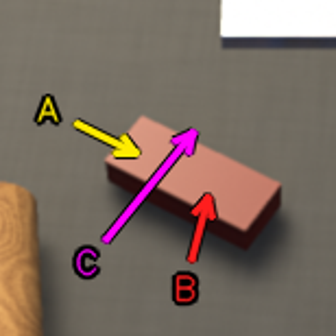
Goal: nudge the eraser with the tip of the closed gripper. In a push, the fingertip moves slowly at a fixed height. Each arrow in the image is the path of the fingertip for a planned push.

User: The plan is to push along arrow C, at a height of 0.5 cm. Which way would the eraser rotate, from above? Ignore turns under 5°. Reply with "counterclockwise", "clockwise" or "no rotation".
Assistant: clockwise

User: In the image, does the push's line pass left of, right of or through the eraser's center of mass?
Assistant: Left of it

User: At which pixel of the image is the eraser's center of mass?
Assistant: (193, 182)

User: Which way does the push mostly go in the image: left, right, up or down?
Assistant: up

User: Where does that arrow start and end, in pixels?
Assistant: From (106, 239) to (192, 133)
